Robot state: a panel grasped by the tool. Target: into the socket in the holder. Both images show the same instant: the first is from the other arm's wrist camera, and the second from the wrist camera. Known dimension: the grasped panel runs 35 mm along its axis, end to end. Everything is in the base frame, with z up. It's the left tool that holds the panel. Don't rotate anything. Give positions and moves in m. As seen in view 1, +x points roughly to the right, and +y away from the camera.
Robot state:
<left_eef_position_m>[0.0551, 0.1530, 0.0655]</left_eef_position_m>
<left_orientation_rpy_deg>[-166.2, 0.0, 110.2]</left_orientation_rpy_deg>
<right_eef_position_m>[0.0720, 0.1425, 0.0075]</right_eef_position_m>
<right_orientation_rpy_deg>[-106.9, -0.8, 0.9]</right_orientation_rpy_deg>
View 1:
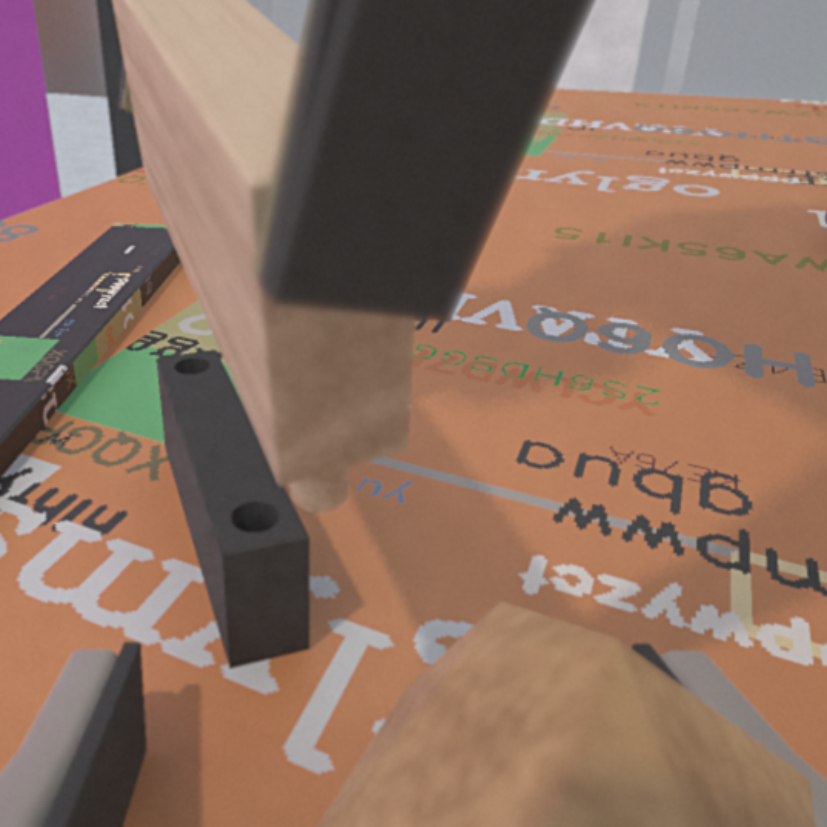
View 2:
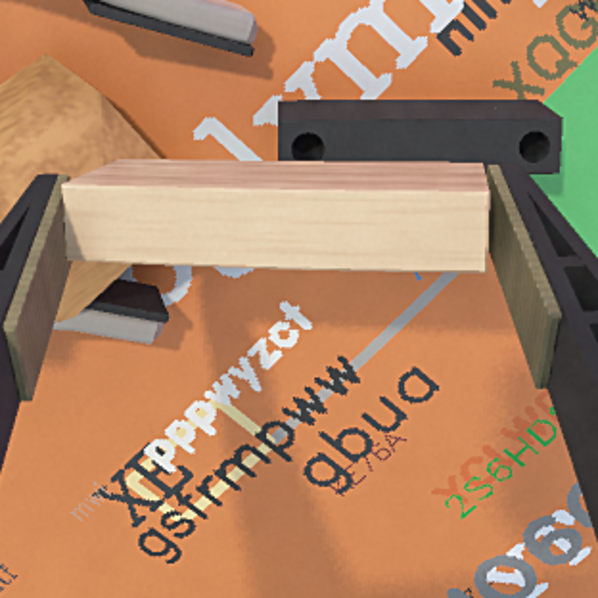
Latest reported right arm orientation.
[-106.9, -0.8, 0.9]
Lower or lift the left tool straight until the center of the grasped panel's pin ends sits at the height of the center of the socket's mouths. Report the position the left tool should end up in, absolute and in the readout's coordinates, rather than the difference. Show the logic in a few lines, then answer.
Now at [0.0551, 0.1530, 0.0655]
Move by [0.0000, 0.0000, -0.0235]
x: 0.0551 + 0.0000 = 0.0551
y: 0.1530 + 0.0000 = 0.1530
z: 0.0655 - 0.0235 = 0.0420
Answer: [0.0551, 0.1530, 0.0420]
